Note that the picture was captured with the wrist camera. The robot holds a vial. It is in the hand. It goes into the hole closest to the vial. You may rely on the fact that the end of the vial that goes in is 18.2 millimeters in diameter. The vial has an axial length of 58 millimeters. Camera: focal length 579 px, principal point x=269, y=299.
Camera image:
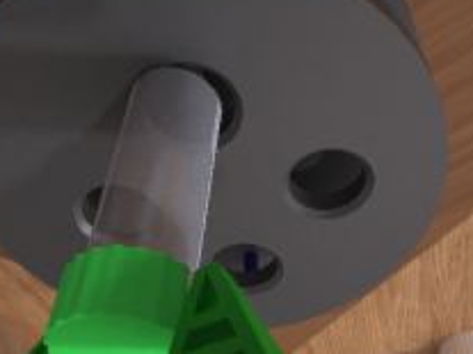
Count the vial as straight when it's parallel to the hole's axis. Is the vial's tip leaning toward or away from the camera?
It's leaning toward the camera.
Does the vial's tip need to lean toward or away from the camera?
It needs to lean away from the camera.
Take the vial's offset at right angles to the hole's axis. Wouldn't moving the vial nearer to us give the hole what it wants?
No
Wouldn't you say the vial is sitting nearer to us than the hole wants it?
Yes
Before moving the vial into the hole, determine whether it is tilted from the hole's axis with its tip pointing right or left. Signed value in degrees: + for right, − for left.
3
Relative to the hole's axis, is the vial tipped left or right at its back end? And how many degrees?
left, 3°
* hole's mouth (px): x=189, y=111
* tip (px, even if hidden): x=177, y=103
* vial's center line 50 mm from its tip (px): x=133, y=307
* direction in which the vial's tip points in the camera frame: [0.05, -0.83, 0.56]
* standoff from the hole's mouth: 2.0 mm
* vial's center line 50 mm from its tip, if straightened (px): x=152, y=295
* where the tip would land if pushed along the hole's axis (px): x=178, y=98
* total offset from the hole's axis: 3.8 mm
